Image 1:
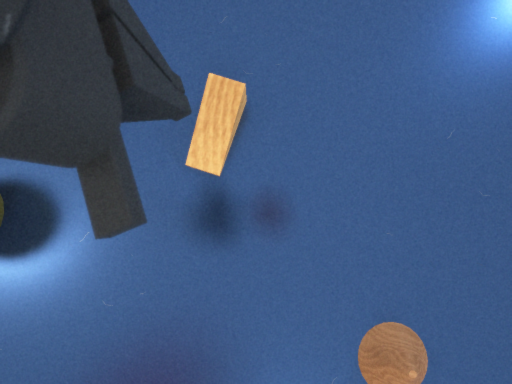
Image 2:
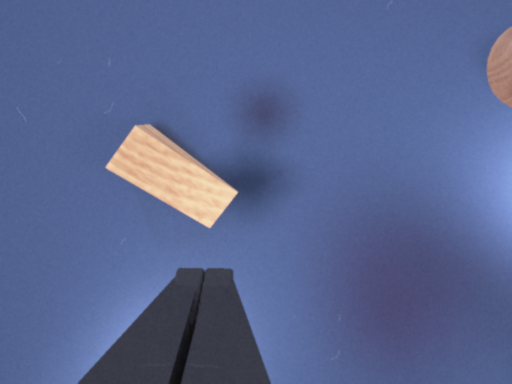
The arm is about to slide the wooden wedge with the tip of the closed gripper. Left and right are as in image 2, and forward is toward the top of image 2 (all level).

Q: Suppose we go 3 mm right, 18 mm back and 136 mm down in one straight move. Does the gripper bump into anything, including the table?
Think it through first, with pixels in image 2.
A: Path of the gripper's tip: (205, 277) to (240, 225)
Height above the table: 144 mm to 7 mm
Nothing is in the way.
Answer: No
